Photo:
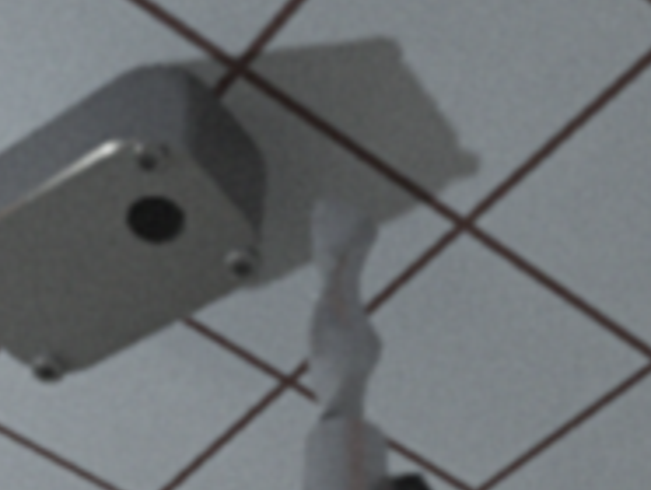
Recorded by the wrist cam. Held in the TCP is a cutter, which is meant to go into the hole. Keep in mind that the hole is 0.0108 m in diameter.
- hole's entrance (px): x=156, y=220
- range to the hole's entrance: 22.6 cm
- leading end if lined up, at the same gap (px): x=144, y=280
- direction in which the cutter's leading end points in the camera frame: [0.08, -0.62, 0.78]
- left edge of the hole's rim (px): x=126, y=217
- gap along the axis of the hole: 17 mm
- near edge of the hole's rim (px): x=157, y=195
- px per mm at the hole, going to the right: 5.6
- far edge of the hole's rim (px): x=154, y=244
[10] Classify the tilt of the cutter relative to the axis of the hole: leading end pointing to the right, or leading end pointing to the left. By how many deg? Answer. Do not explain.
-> 0°
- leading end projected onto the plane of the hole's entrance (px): x=344, y=156
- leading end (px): x=344, y=216
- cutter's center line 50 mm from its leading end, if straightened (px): x=345, y=445
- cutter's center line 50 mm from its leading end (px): x=345, y=445
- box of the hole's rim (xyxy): [126, 195, 186, 244]
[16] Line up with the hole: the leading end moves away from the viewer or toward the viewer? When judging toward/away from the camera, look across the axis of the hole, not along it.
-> away
